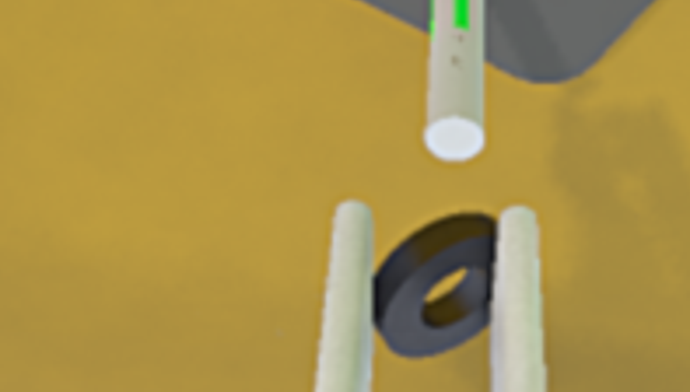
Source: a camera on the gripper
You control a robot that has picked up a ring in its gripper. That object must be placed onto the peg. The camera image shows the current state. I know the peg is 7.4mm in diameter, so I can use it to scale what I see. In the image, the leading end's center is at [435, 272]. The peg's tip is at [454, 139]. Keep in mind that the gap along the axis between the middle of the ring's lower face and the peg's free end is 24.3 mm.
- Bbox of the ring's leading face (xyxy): [363, 209, 504, 331]
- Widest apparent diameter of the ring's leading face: 163 px
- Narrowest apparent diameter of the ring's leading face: 91 px
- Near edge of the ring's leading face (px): [437, 216]
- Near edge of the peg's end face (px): [455, 117]
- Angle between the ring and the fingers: 31.8°
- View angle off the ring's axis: 56.3°
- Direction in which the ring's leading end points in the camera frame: [-0.52, -0.70, 0.48]
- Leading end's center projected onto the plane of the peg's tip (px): [440, 130]
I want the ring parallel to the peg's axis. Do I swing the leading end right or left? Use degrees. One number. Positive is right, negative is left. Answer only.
+31.6
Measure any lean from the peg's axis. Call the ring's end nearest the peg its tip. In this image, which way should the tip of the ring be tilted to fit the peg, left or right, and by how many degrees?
Right, 31.6 degrees
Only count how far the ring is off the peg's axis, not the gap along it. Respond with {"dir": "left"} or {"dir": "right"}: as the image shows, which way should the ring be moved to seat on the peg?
{"dir": "right"}
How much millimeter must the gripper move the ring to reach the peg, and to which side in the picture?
1.9 mm to the right
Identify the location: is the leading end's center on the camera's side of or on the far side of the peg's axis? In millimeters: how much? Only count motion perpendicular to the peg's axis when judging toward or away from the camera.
1.4 mm to the camera's side
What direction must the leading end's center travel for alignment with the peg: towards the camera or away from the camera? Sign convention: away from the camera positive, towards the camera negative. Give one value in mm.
+1.4
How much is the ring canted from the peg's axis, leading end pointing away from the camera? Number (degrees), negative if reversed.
-0.9
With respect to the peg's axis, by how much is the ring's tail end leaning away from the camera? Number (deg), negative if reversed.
+0.9
